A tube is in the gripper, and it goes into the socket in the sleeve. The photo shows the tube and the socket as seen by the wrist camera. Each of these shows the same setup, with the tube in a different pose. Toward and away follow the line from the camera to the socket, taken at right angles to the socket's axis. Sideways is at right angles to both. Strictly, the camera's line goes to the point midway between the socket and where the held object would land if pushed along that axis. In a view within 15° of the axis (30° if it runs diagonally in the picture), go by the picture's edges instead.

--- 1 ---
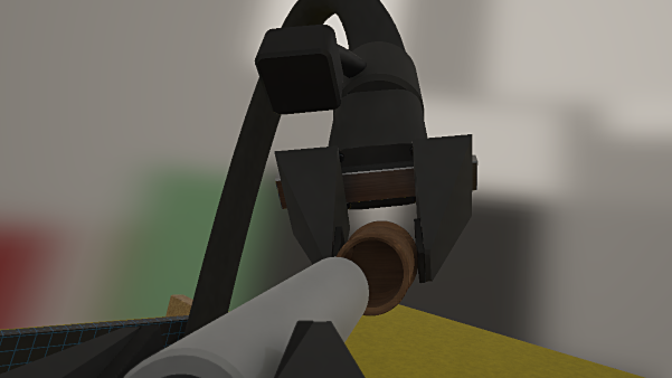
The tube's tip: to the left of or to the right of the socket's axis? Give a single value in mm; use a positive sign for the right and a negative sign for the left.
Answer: -7
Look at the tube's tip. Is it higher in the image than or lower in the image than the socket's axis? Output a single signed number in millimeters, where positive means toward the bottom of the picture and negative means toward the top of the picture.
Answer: 1
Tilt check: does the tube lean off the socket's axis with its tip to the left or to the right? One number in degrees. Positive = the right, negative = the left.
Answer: 0

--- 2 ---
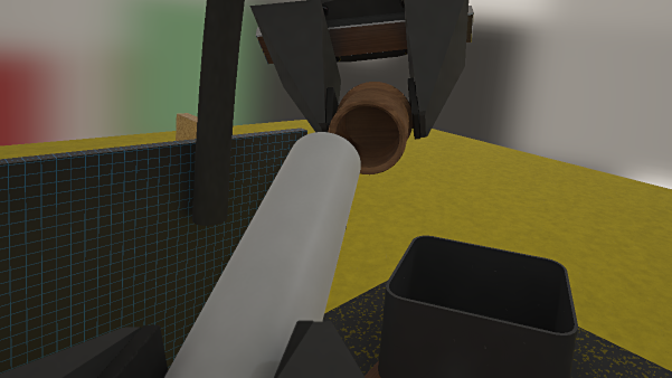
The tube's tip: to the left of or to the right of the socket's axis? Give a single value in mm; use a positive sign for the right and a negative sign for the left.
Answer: -7
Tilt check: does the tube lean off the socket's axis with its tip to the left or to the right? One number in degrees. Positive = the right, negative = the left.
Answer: -5
